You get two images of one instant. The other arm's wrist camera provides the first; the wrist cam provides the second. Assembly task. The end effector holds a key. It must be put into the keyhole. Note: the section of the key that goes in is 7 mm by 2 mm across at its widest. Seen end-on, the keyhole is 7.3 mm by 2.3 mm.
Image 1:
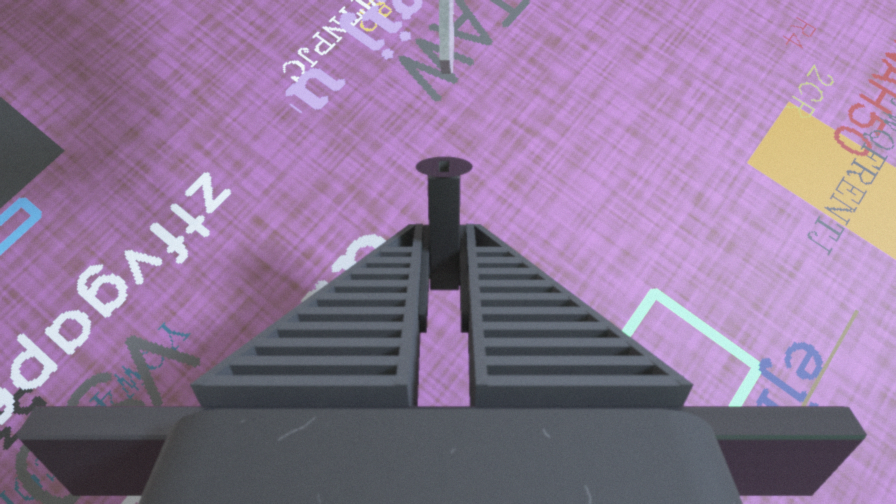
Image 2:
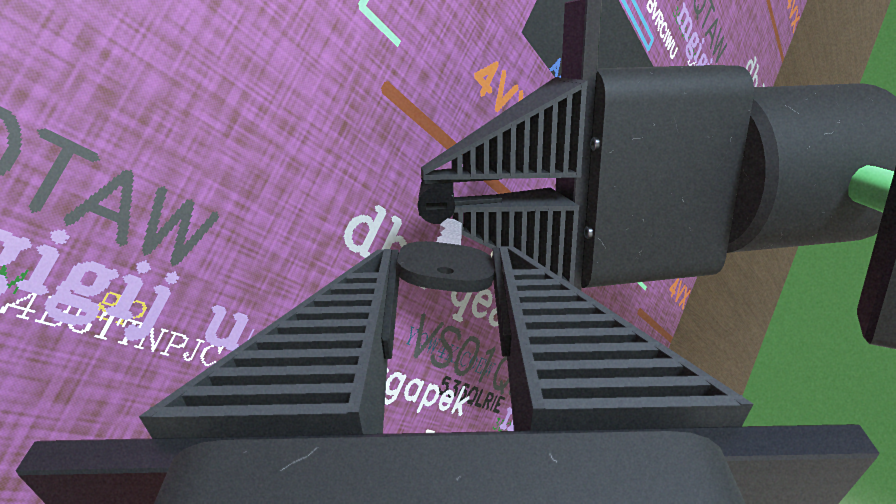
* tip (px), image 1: [447, 73]
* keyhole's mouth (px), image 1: [444, 166]
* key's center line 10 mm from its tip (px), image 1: [447, 18]
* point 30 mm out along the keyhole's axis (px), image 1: [443, 23]
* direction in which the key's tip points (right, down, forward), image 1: [0.00, 0.88, 0.47]
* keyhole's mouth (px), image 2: [436, 206]
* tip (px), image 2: [450, 221]
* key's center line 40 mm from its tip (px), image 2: [445, 271]
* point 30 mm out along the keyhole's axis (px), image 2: [434, 233]
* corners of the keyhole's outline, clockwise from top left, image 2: [425, 203], [446, 202], [447, 209], [425, 209]
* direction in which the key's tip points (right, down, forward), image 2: [0.03, -0.36, 0.93]
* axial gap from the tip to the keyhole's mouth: 21.4 mm
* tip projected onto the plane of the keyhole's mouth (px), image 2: [449, 203]
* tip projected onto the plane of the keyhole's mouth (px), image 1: [447, 174]
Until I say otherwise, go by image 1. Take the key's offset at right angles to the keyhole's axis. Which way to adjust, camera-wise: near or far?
Far.
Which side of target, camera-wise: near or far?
Near.
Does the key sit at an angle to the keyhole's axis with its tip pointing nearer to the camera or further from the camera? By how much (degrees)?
nearer, 2.1°
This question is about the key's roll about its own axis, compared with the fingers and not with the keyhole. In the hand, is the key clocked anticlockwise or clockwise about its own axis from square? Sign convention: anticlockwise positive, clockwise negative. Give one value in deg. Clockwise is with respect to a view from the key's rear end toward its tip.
-8.1
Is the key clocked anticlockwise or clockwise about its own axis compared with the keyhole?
clockwise
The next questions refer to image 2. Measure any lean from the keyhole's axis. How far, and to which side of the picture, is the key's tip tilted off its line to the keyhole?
2.1° to the right
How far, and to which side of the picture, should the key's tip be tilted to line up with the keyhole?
2.1° to the left
